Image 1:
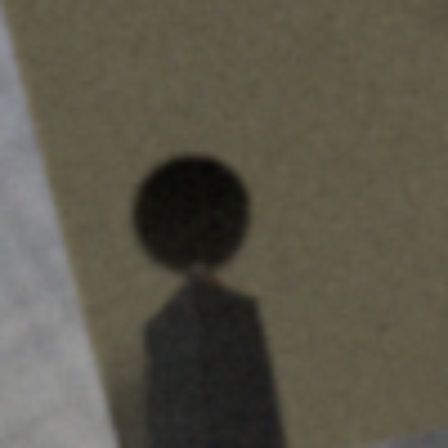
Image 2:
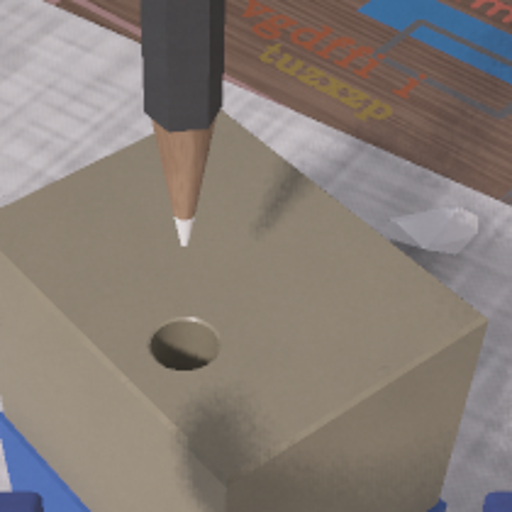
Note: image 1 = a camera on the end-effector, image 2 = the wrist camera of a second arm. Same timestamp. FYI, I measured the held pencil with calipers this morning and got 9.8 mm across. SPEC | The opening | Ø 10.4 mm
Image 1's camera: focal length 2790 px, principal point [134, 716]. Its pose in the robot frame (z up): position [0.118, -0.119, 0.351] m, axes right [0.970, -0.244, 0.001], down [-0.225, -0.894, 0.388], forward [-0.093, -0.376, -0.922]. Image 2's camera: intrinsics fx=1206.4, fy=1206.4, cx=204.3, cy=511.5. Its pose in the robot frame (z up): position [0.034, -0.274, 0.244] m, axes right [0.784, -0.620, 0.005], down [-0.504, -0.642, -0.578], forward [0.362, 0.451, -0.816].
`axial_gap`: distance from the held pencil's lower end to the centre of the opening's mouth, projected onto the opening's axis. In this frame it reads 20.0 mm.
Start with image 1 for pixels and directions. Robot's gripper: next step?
It's lined up and straight, so push it straight in.

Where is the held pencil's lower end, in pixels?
[199, 271]

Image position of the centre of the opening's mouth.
[193, 214]

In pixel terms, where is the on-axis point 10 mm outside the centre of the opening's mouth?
[196, 240]

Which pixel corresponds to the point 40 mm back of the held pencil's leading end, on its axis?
[215, 413]

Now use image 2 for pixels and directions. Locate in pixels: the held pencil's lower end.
[184, 243]

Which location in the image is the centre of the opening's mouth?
[184, 343]

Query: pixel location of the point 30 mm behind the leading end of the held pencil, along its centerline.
[183, 50]

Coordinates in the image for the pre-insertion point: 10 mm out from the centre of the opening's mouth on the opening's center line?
[184, 295]

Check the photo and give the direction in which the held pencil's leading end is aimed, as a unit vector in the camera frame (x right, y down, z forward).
[-0.01, 0.58, 0.82]

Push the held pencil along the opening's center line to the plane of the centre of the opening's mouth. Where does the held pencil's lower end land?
[185, 343]

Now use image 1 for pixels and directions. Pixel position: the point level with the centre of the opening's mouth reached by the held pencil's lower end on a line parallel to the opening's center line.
[194, 216]
